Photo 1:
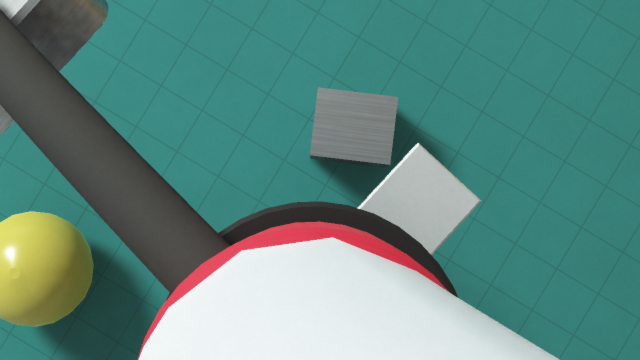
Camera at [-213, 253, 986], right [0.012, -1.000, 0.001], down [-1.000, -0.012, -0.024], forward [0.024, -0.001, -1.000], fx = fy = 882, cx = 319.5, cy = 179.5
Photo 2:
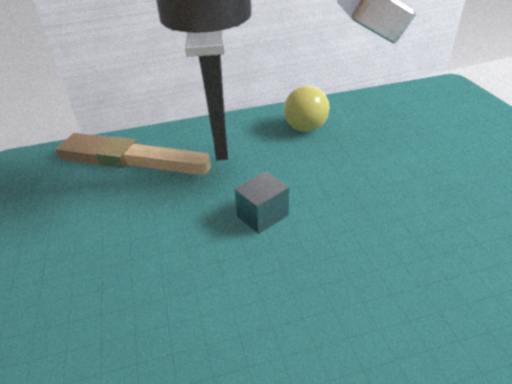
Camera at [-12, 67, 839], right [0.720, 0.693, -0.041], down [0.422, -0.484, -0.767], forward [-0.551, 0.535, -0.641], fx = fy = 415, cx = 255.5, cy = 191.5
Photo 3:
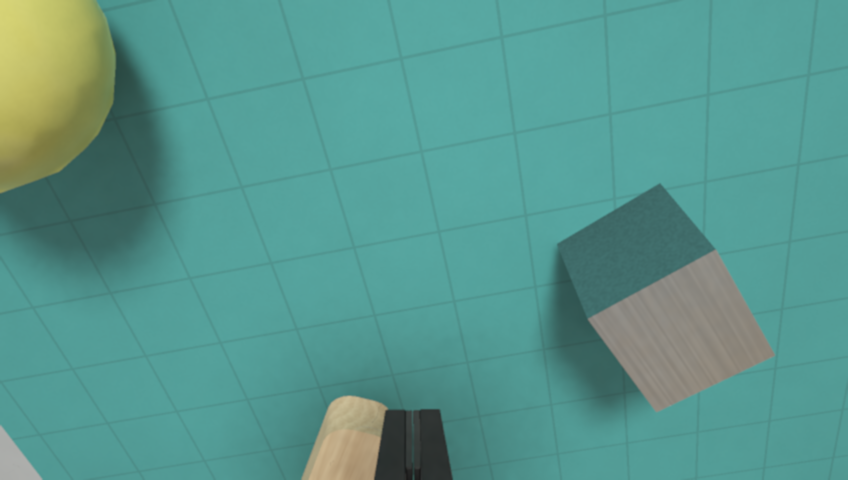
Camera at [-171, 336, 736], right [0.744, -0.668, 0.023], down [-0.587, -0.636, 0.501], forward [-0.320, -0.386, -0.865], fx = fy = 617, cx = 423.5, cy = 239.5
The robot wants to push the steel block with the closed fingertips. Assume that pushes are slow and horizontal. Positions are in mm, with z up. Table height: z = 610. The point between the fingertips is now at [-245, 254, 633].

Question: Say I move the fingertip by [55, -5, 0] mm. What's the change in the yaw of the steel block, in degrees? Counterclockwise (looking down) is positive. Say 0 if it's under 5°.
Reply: -28
